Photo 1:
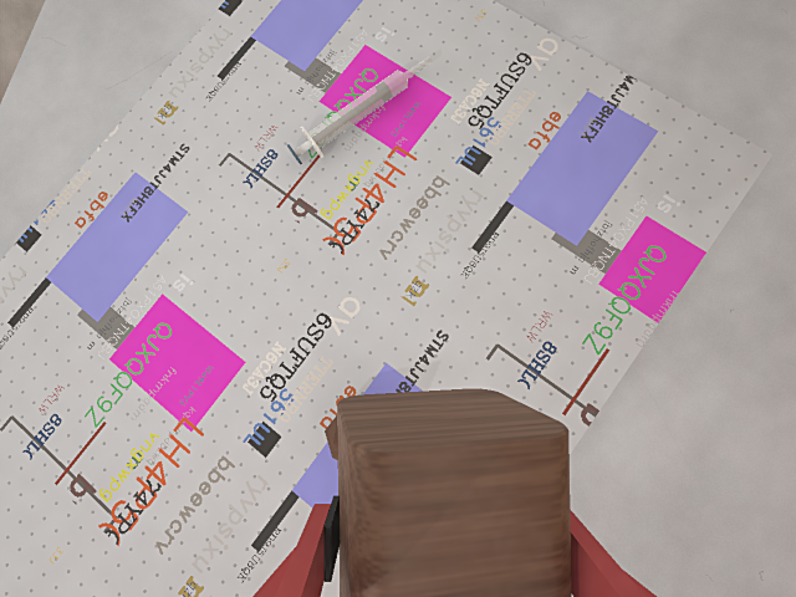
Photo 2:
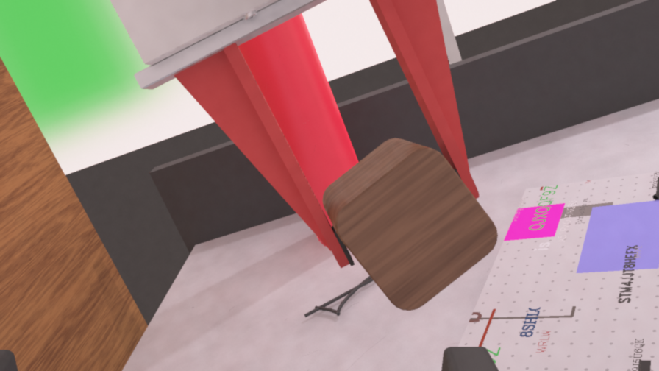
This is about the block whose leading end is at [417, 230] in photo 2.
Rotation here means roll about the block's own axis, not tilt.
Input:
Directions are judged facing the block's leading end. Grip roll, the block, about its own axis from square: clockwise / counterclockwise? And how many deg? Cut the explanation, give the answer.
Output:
counterclockwise, 11°

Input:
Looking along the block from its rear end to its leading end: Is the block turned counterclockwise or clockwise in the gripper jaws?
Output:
clockwise

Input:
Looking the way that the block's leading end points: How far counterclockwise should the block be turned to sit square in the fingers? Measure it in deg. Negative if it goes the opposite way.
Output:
+11
